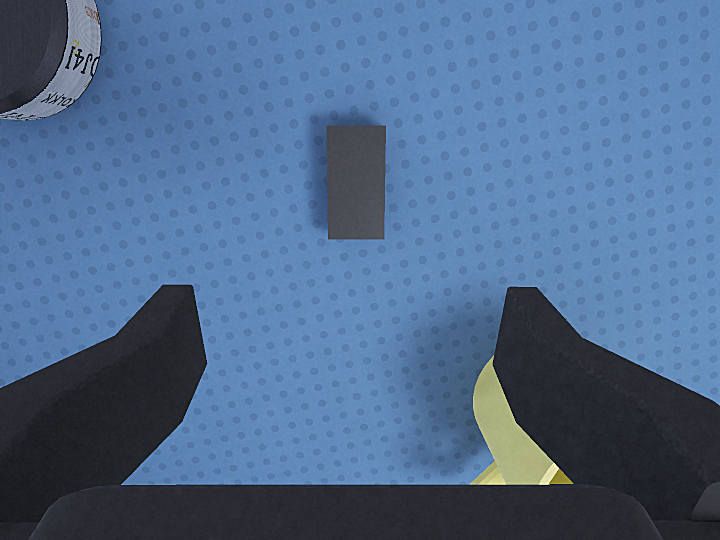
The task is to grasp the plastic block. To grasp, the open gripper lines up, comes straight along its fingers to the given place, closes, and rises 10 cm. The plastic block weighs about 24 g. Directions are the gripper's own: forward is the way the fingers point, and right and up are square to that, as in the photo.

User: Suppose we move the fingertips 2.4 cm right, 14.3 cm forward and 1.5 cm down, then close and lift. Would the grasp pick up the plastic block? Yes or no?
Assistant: No

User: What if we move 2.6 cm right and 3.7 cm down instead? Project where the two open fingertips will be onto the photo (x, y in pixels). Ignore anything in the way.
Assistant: (324, 447) and (575, 447)

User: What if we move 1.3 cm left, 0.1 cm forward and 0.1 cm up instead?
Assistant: (139, 319) and (438, 321)

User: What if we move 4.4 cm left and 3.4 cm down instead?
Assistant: (41, 438) and (301, 438)

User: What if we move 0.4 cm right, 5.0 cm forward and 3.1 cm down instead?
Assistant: (270, 315) and (456, 316)
